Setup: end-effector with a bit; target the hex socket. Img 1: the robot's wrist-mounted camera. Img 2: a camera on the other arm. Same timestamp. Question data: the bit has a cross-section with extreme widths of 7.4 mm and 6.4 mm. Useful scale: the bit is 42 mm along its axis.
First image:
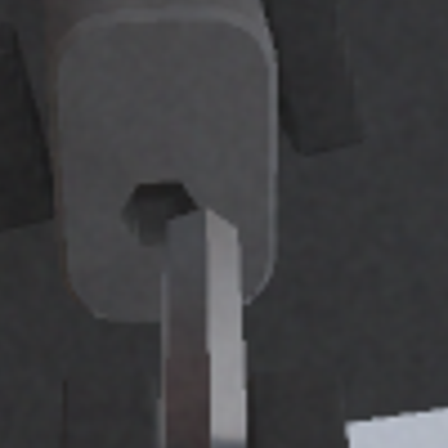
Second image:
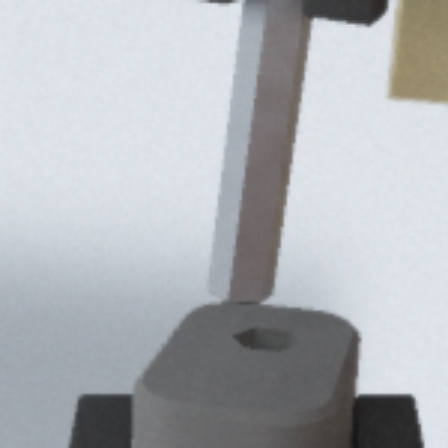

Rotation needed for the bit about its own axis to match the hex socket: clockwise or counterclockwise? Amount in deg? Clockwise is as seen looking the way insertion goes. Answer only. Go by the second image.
clockwise, 20°
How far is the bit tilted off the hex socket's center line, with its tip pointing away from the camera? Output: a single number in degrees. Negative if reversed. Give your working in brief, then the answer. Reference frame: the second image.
Tip at (239, 295)
20 mm back along its center line: (264, 114)
If it were straight, that would be at (248, 113)
The difference has a component of 0.4 px away from the camera
At about 1.72 px/mm, that's 0.4 / 1.72 = 0.2 mm
Its back end leans asin(0.2 / 20) = 1° that way, so its tip points toward the camera
So: -1
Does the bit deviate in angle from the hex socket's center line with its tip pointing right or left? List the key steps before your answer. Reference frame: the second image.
Tip at (239, 295)
20 mm back along its center line: (264, 114)
If it were straight, that would be at (248, 113)
The difference has a component of 16.1 px right
At about 9.63 px/mm, that's 16.1 / 9.63 = 1.7 mm
Its back end leans asin(1.7 / 20) = 5° that way, so its tip points left
So: left
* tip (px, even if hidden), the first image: (200, 239)
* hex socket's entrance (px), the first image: (160, 214)
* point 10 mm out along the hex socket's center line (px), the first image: (168, 269)
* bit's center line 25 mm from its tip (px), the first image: (202, 404)
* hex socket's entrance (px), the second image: (267, 339)
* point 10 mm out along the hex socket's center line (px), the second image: (272, 252)
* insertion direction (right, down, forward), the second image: [-0.05, 0.94, 0.35]
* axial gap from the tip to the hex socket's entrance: 4.6 mm
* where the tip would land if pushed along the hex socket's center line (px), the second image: (237, 335)
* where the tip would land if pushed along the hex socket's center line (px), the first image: (195, 214)
